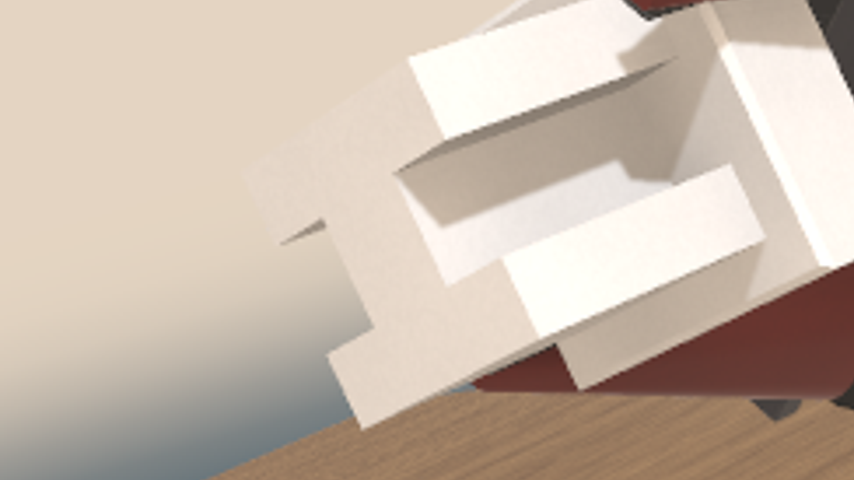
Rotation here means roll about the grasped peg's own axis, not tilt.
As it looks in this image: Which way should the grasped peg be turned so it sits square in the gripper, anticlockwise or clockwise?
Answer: Anticlockwise
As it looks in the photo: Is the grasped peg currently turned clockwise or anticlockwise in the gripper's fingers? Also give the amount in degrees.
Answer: Clockwise, 30°
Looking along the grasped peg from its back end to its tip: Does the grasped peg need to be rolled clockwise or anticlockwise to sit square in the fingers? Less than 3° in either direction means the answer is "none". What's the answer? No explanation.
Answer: Clockwise
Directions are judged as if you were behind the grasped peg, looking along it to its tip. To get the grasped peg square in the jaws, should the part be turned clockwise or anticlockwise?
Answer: Clockwise
